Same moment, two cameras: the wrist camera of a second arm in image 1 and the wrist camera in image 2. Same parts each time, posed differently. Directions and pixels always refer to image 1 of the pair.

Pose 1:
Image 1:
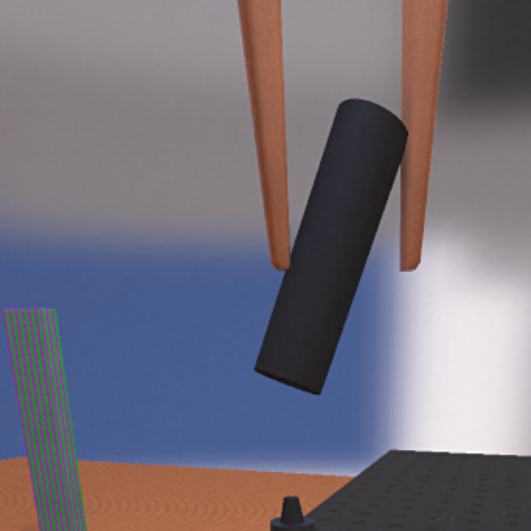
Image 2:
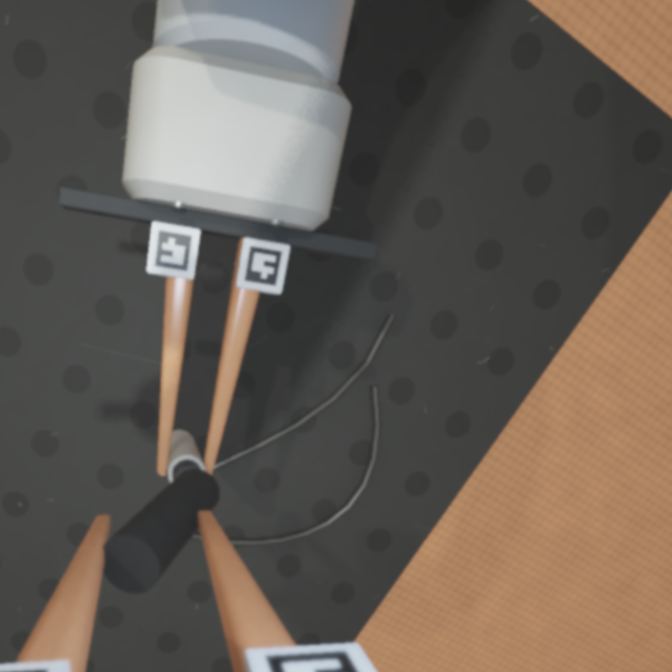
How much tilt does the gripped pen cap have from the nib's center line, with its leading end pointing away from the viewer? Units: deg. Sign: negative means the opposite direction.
-7
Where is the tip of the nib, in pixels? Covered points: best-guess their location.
(291, 497)
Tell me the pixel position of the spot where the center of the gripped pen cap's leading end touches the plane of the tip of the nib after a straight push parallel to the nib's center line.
(292, 503)
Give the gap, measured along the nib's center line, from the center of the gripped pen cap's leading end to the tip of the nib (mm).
27

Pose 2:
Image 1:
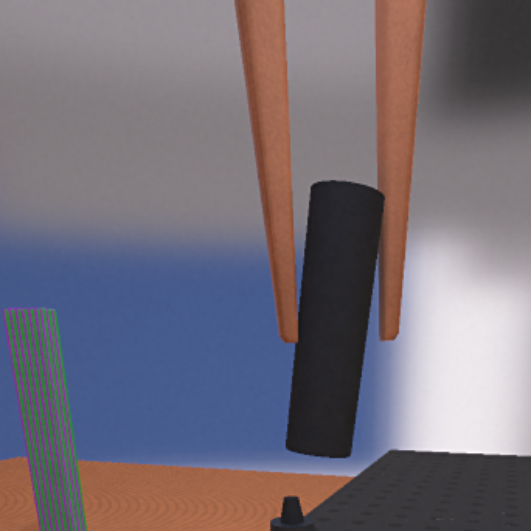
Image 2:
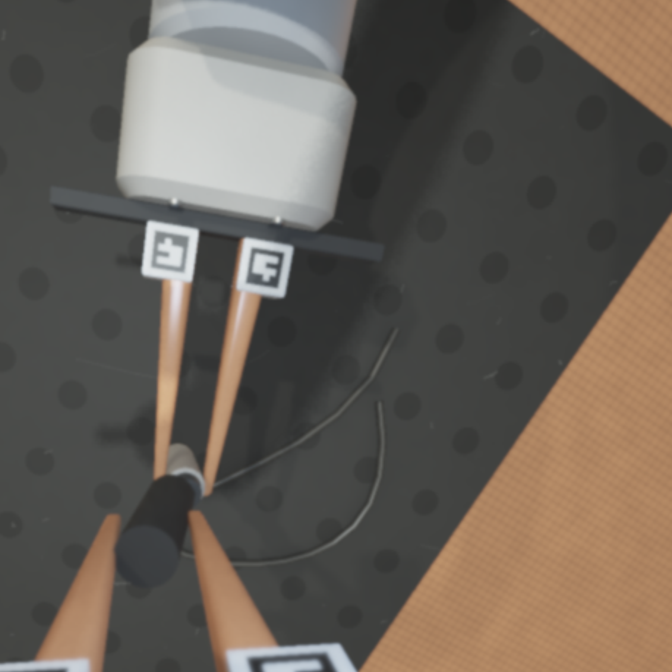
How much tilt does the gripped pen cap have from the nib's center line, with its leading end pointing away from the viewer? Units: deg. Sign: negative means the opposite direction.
-2
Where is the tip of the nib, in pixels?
(291, 497)
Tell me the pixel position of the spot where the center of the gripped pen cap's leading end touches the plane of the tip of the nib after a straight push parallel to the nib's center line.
(319, 499)
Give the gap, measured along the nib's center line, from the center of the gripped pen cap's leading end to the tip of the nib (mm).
11

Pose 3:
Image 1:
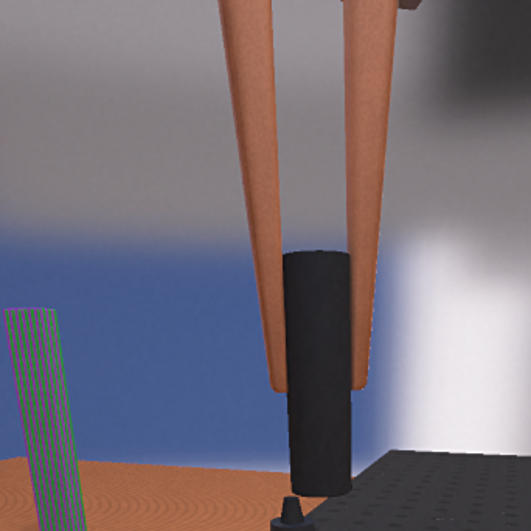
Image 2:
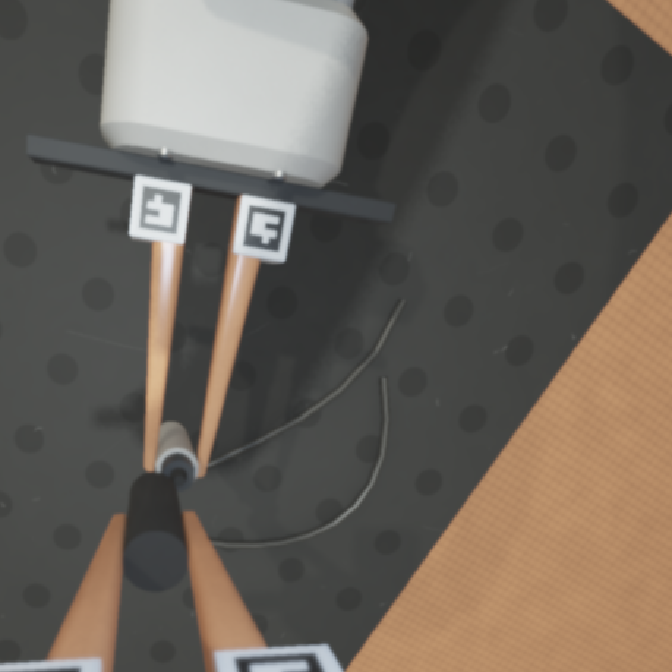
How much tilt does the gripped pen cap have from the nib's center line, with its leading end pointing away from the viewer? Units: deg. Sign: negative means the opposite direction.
0
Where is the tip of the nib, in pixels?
(291, 497)
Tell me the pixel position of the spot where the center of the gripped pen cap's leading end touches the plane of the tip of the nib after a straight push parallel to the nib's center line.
(321, 491)
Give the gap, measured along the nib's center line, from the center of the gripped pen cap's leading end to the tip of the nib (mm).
0

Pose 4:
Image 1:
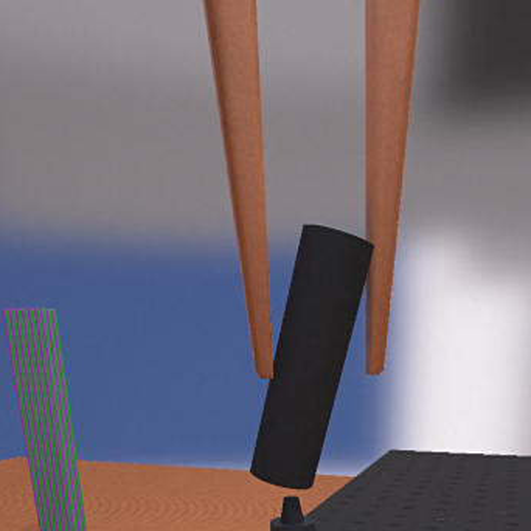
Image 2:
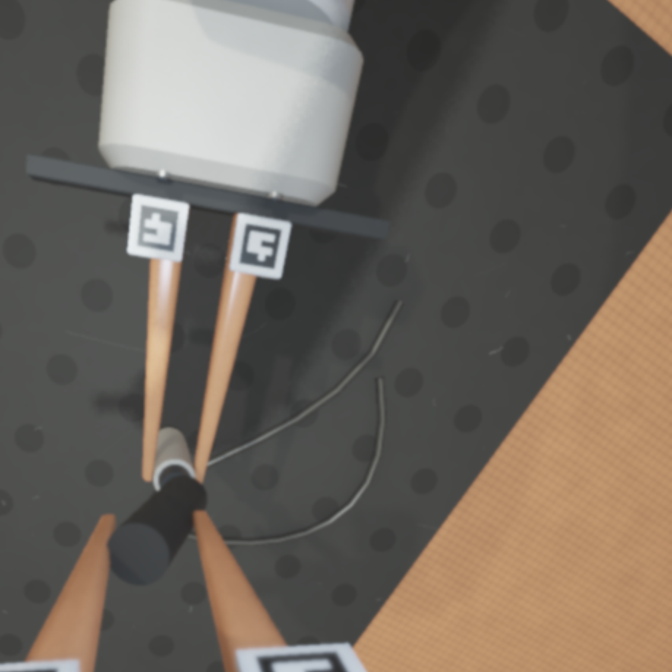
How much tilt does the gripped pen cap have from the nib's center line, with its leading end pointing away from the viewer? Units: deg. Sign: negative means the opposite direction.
2
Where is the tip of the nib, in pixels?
(291, 497)
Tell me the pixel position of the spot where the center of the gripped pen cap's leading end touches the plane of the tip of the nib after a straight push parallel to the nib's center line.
(282, 498)
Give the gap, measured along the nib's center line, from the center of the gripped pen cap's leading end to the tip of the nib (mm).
5
